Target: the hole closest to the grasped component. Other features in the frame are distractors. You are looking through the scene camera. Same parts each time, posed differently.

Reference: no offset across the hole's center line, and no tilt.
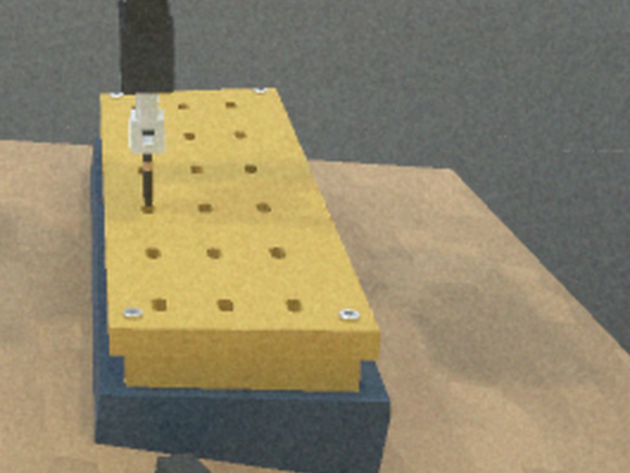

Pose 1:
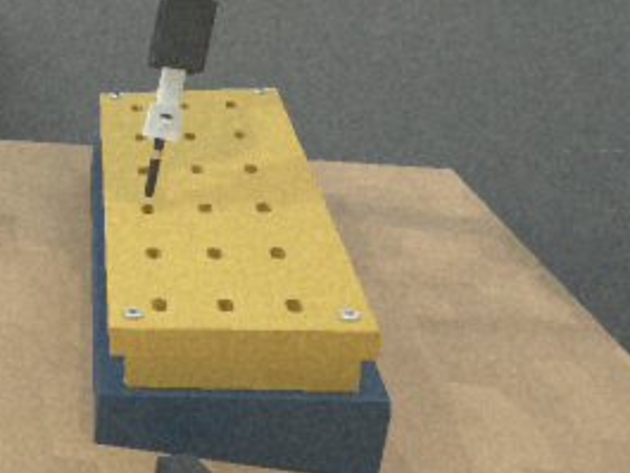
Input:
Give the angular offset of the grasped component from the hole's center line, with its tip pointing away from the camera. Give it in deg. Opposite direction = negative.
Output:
-19
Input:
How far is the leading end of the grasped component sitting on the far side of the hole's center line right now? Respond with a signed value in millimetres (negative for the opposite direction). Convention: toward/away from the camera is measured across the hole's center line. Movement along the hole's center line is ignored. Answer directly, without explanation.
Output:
1.3
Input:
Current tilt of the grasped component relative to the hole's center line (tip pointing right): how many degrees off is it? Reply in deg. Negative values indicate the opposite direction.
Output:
-12
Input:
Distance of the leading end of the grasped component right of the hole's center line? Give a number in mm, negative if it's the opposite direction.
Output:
0.0
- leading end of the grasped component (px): (148, 196)
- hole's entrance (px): (148, 208)
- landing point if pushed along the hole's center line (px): (148, 207)

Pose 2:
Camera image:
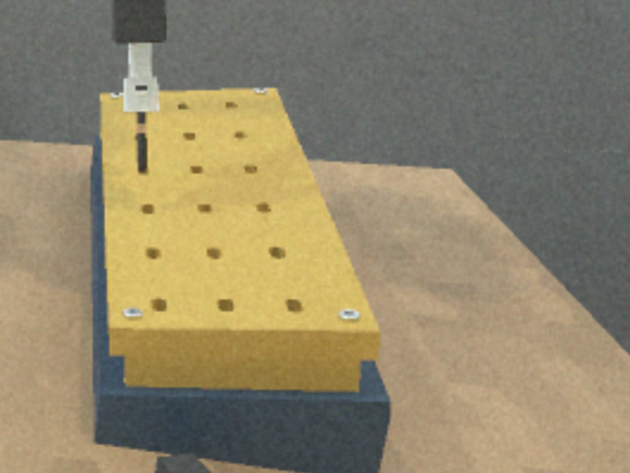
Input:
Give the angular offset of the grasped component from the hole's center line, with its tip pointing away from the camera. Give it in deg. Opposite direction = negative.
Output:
-20
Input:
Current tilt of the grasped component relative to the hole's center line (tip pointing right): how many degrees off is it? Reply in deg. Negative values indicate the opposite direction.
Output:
0
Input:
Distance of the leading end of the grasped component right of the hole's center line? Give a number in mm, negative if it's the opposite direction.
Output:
-1.4
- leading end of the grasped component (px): (142, 172)
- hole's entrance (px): (148, 208)
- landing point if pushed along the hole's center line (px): (143, 209)
